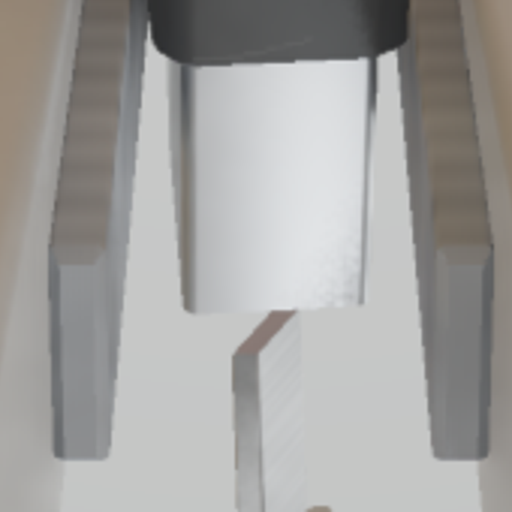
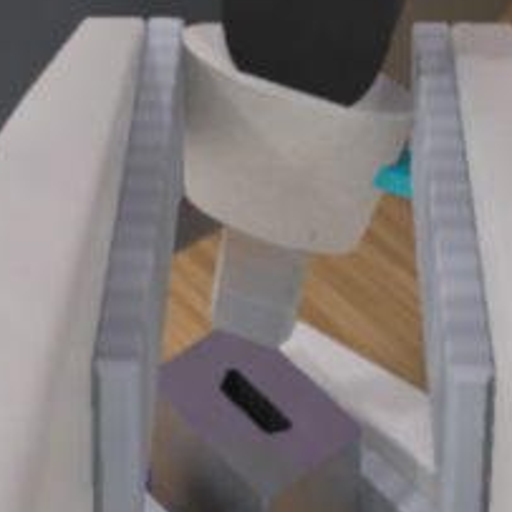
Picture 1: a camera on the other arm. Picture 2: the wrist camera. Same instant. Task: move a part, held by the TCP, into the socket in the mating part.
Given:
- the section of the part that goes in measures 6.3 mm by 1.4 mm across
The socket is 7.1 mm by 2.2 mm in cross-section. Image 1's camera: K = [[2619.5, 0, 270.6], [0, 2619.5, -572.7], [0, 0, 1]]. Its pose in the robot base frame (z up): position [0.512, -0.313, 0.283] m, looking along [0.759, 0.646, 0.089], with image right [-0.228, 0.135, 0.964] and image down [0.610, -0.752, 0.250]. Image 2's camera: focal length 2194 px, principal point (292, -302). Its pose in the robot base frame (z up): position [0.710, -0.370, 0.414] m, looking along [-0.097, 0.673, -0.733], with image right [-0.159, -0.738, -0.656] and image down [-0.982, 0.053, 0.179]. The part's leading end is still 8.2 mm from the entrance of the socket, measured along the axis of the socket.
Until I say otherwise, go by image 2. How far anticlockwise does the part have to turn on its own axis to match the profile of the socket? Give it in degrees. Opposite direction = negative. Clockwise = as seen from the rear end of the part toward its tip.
-32

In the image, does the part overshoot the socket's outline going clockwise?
No.

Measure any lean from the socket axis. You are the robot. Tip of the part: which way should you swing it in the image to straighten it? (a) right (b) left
a

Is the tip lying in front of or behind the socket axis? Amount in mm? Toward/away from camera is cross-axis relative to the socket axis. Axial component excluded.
0.0 mm

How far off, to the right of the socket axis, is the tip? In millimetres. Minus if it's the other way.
-0.4

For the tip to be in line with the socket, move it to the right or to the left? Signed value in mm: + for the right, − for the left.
0.4

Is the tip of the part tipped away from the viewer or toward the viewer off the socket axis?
Away

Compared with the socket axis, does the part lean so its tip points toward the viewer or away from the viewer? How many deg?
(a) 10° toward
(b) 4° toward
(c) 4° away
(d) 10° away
d

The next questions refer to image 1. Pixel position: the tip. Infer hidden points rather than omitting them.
(268, 328)

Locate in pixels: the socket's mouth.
(265, 212)

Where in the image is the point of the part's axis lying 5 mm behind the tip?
(271, 410)

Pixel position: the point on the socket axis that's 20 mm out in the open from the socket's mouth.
(261, 494)

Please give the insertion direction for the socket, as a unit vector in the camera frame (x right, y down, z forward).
[0.01, -0.91, -0.41]

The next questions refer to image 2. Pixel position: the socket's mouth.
(252, 403)

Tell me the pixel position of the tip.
(247, 330)

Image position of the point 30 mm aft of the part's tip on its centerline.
(297, 83)

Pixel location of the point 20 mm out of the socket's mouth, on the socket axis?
(251, 215)

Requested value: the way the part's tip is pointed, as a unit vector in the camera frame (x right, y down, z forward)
[-0.12, 0.72, 0.68]

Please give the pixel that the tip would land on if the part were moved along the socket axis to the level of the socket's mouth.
(248, 404)

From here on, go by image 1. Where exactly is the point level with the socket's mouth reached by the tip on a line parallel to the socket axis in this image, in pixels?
(270, 209)
